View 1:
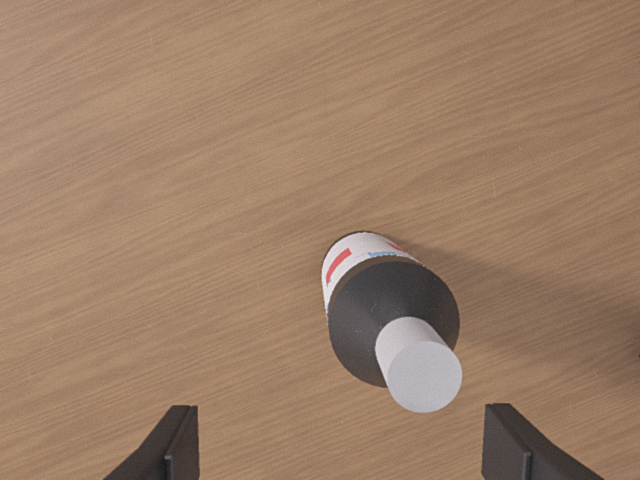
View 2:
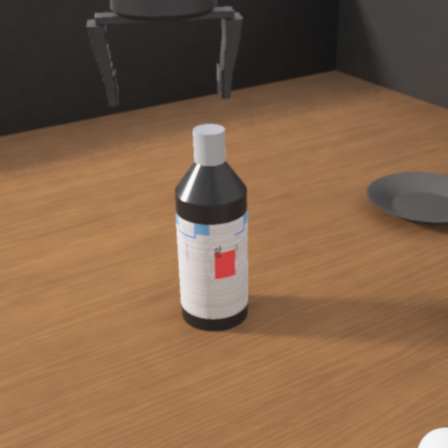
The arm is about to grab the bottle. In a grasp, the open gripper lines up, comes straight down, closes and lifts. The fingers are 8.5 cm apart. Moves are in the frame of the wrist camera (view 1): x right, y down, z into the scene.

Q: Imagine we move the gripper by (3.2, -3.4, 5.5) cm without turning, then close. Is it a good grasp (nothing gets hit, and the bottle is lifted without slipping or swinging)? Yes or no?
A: No
